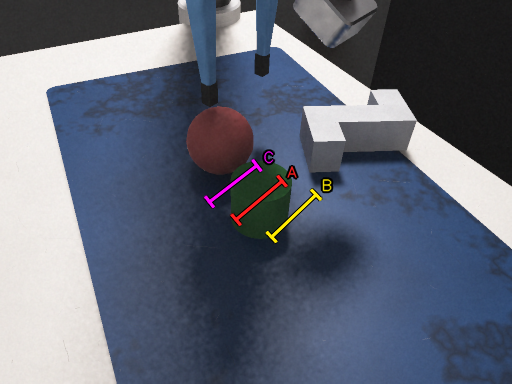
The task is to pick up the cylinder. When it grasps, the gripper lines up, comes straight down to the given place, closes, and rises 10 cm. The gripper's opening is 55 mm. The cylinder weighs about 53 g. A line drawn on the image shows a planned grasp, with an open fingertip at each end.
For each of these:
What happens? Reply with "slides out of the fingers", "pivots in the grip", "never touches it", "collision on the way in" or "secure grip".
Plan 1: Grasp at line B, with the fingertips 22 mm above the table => never touches it
